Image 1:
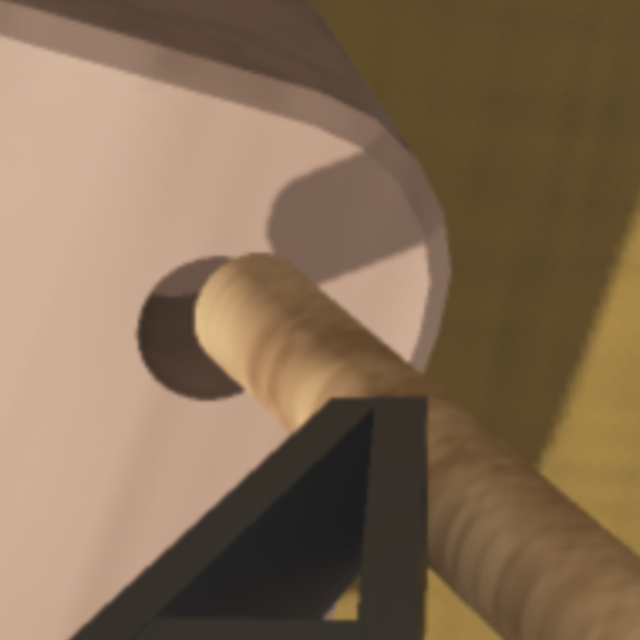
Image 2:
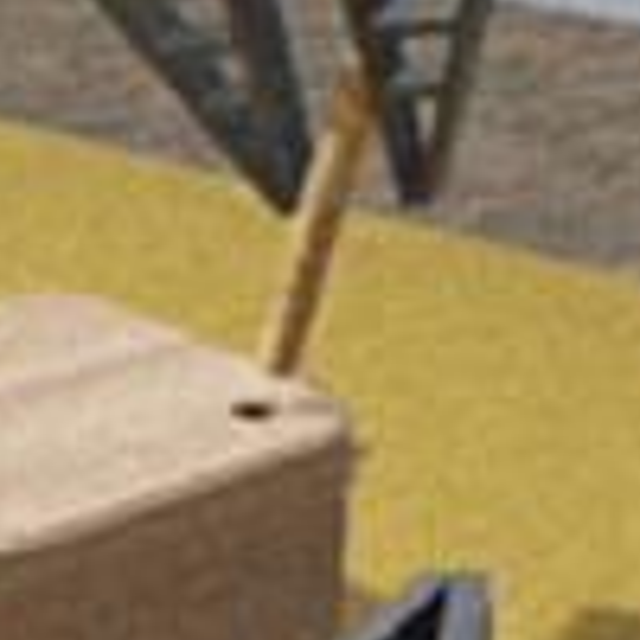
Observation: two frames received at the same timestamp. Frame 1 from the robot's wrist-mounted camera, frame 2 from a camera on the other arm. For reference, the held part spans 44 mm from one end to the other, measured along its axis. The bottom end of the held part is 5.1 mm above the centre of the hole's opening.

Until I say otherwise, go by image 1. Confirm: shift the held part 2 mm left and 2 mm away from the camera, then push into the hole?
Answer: Not yet. Swing the held part's back end 13.1° left and 6.0° toward the camera, pivoting on its tip. Then make that move, and guide it straight in.

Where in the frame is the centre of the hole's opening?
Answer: (213, 328)

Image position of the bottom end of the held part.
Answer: (250, 309)

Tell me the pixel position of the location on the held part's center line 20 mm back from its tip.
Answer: (445, 485)

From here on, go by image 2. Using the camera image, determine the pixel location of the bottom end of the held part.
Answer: (276, 368)

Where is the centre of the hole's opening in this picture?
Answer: (257, 410)

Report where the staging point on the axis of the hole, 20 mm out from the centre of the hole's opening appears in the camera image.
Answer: (262, 263)

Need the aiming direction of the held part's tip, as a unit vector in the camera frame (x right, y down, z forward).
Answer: [-0.31, 0.88, 0.35]

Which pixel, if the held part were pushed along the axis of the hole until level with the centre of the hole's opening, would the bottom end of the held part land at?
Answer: (274, 404)

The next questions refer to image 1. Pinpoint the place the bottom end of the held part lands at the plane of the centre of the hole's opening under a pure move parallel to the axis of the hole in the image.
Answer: (235, 271)

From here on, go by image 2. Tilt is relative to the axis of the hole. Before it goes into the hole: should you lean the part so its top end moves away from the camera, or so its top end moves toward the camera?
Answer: away

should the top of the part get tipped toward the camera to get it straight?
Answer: no
